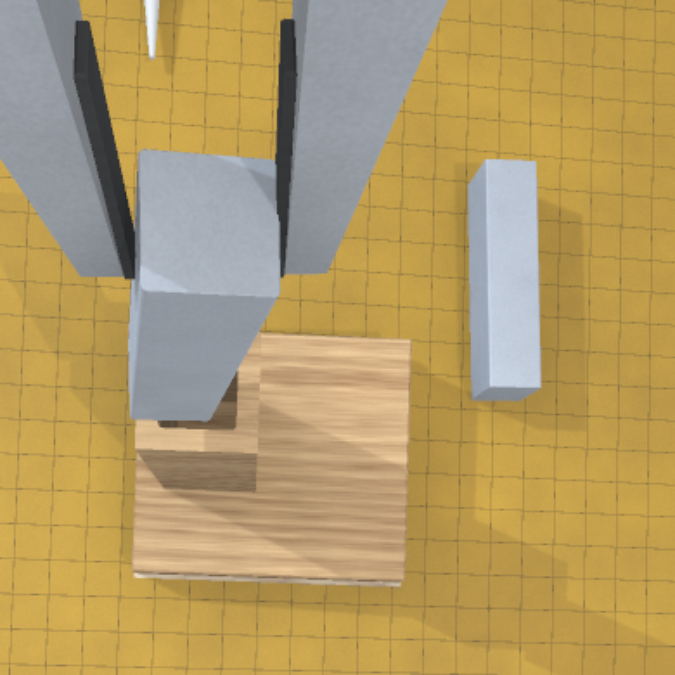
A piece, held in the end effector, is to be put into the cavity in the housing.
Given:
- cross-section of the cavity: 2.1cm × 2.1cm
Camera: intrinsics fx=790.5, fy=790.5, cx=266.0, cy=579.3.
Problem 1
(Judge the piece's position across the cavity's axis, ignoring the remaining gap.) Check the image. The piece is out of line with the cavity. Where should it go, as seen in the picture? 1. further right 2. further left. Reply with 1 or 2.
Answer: 1
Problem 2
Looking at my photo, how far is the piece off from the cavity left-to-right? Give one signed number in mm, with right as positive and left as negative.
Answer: -6.3 mm
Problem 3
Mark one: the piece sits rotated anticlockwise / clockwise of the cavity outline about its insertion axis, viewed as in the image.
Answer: anticlockwise
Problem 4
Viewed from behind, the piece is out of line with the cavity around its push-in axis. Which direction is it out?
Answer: Counterclockwise
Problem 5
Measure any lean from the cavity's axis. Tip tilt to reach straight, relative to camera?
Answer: 3.8° toward the camera.
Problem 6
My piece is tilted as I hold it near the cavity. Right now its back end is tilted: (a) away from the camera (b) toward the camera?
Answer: b
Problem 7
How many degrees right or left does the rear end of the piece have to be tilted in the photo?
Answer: 8.9° left.
